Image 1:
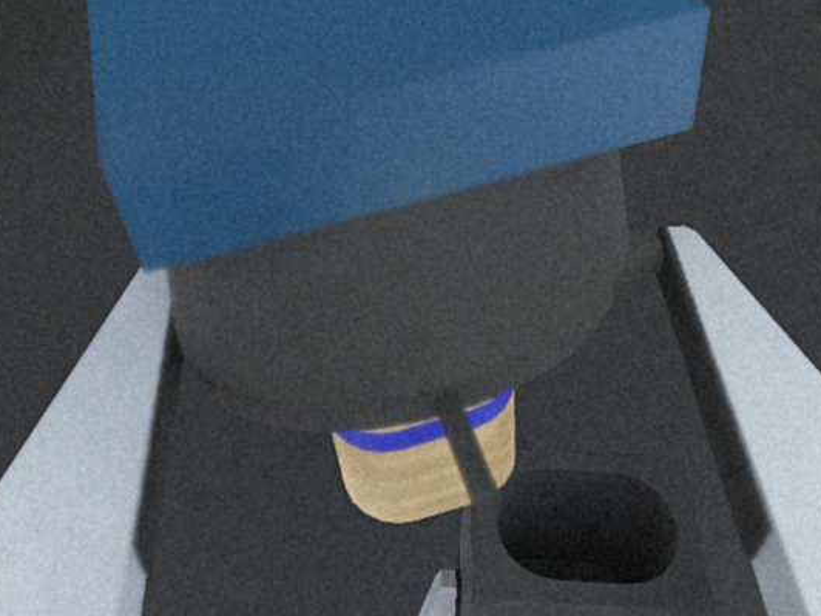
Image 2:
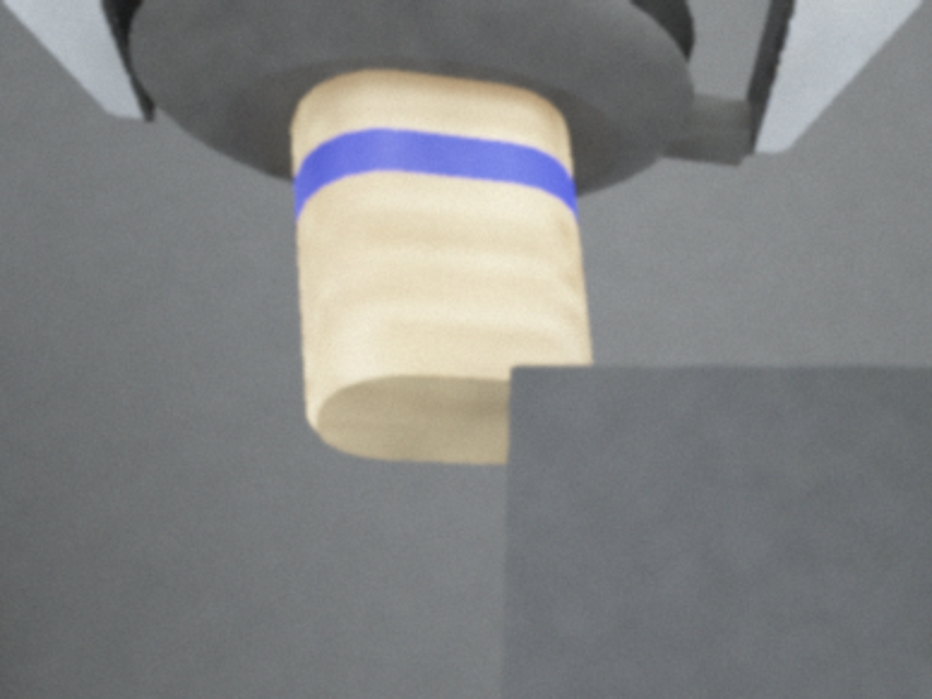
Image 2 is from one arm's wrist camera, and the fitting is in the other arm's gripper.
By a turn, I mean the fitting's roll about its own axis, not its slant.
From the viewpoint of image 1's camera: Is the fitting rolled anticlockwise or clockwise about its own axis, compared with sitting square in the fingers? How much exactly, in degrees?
anticlockwise, 13°
